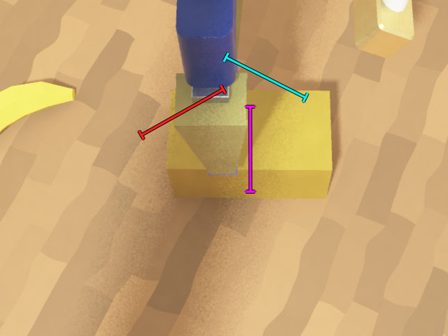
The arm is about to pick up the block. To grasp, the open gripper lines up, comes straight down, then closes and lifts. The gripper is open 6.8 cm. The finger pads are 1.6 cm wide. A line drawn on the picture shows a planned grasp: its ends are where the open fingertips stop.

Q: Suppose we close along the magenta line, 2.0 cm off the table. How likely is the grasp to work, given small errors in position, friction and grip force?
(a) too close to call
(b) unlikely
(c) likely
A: c
